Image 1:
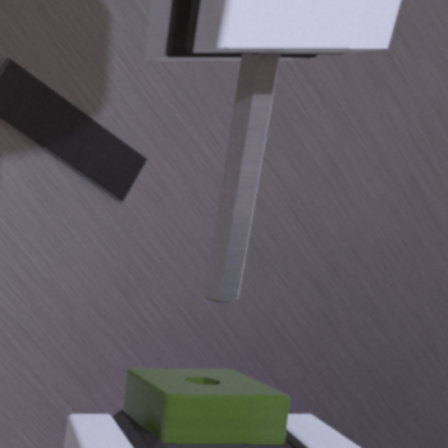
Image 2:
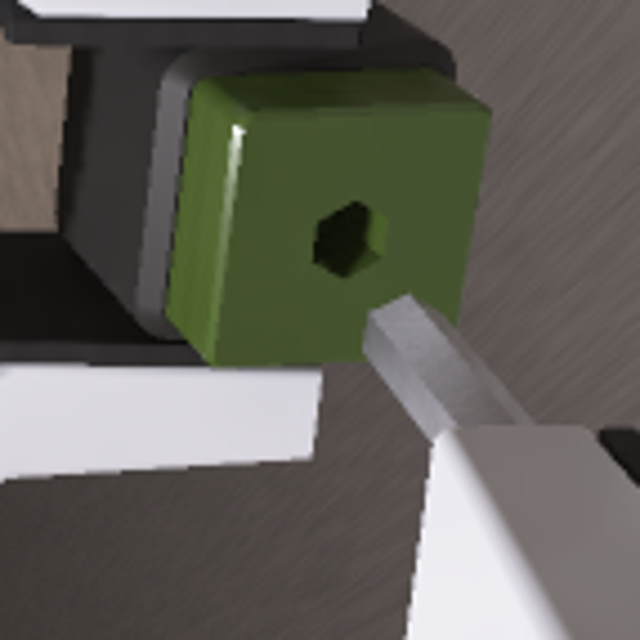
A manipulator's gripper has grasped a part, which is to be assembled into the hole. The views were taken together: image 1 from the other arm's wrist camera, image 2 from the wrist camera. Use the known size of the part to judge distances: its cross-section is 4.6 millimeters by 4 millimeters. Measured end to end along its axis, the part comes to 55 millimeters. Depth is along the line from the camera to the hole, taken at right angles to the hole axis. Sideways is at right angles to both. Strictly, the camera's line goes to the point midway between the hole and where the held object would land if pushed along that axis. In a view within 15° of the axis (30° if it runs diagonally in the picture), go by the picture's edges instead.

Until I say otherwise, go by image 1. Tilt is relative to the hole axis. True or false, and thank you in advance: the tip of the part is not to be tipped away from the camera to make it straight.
True
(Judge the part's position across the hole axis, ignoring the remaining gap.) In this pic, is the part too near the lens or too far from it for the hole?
Too near
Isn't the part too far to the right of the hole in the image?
Yes
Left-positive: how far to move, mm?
1.3 mm
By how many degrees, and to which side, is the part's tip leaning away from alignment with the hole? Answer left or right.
3.3 degrees, left
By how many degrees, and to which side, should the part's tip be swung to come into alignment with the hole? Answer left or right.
3.3 degrees, right
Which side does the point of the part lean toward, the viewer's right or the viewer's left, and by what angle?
The viewer's left, 3.3°
